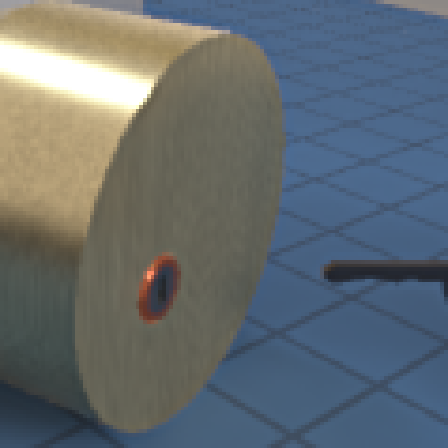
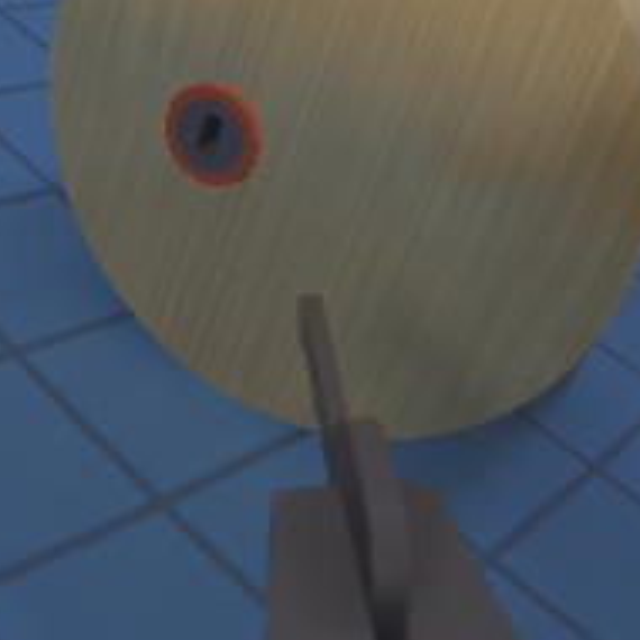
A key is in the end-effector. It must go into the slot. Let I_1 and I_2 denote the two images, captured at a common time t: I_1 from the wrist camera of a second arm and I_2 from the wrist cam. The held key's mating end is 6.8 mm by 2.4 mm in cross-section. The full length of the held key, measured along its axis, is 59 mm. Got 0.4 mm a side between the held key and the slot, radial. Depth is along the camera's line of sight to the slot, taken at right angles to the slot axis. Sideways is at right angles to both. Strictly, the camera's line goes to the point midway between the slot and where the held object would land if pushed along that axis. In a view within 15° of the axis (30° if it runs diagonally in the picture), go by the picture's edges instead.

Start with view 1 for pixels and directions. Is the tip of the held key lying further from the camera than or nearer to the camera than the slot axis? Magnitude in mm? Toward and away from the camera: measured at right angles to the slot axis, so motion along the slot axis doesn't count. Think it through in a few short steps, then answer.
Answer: View 1: tip at [322, 272], slot at [162, 290]
View 2: tip at [307, 303], slot at [209, 136]
Let g be the gap along the axis, d the offset away from view 1's camera, and s the offset downward in view 1
s ≈ -16.5 mm
In view 1 it looks 37.8 mm out along the axis: 0.9 g + 0.44 d + 0.02 s = 37.8
In view 2 it looks 25.9 mm across the axis (down is positive): 0.99 d + 0.13 s = 25.9
Solving: g = 28.5 mm, d = 28.3 mm
Answer: Further, 28.3 mm

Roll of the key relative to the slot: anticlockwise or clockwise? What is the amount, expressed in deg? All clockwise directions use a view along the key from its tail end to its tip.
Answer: Anticlockwise, 15°

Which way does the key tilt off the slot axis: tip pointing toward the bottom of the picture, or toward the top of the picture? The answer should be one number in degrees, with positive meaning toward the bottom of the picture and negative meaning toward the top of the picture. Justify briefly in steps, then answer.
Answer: Tip at [322, 272]
30 mm back along its center line: [437, 272]
If it were straight, that would be at [436, 306]
The difference has a component of 35.3 px toward the top of the picture
At about 3.97 px/mm, that's 35.3 / 3.97 = 8.9 mm
Its tail end leans asin(8.9 / 30) = 17° that way, so its tip points toward the bottom of the picture
Answer: 17

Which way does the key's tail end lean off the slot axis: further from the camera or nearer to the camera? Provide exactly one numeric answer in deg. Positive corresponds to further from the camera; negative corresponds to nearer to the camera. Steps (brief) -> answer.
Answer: If it were straight, the key would be seen about 72° from end-on
It's seen about 102° from end-on
Its tail end leans 102 - 72 = 30° further from the camera, so its tip points nearer to the camera
Answer: 30
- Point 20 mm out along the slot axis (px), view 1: [233, 314]
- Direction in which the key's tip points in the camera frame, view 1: [-1.00, -0.01, -0.04]
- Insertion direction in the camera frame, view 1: [-0.84, -0.26, 0.47]
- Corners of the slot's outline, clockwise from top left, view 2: [207, 111], [223, 120], [210, 160], [194, 151]
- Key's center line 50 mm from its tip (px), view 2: [366, 589]
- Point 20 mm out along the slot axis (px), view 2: [141, 174]
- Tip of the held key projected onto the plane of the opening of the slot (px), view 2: [387, 227]
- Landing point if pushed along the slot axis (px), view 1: [225, 243]

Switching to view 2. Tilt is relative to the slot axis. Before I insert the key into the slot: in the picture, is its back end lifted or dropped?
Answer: Dropped

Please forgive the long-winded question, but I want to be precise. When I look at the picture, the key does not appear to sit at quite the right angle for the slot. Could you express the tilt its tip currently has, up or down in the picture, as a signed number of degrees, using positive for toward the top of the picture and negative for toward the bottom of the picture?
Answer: +28°
